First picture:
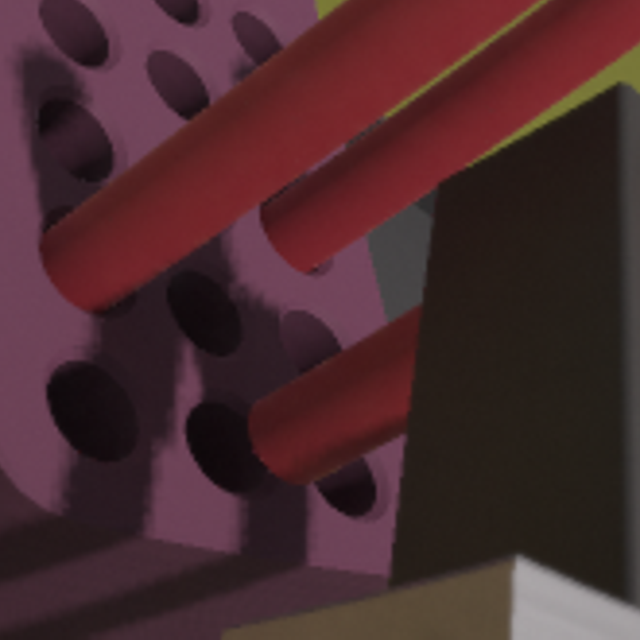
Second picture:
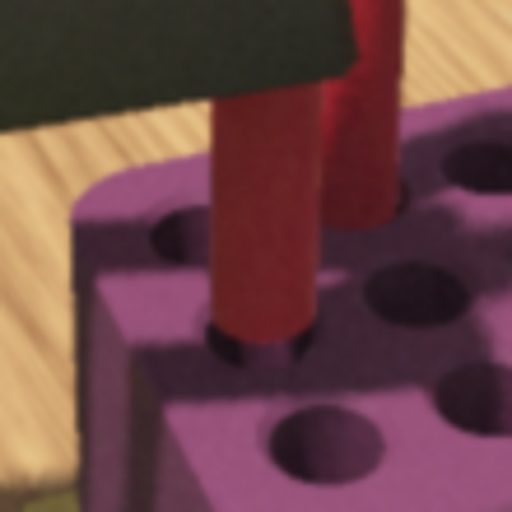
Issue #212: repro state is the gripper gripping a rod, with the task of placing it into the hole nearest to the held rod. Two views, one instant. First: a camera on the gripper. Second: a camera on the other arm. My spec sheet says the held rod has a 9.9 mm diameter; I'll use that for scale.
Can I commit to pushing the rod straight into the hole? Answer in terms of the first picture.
No. Move the rod 2.3 mm up in the image and 2.0 mm toward the camera. Then guide it straight in.

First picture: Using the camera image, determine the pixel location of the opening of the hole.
(233, 443)

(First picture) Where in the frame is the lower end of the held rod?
(278, 445)

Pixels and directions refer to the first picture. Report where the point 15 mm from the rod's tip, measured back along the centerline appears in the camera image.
(382, 387)

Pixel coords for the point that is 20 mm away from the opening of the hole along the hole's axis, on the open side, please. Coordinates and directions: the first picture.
(370, 365)

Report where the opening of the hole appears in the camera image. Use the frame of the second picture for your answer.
(260, 325)

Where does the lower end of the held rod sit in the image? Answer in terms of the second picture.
(263, 317)

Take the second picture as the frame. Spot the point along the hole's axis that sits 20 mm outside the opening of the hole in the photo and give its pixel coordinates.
(263, 151)

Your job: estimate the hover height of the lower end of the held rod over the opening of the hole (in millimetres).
3.4 mm

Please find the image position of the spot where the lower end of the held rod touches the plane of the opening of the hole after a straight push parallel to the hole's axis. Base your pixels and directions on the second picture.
(262, 346)

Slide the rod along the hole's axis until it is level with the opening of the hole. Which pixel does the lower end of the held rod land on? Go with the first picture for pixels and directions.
(256, 457)
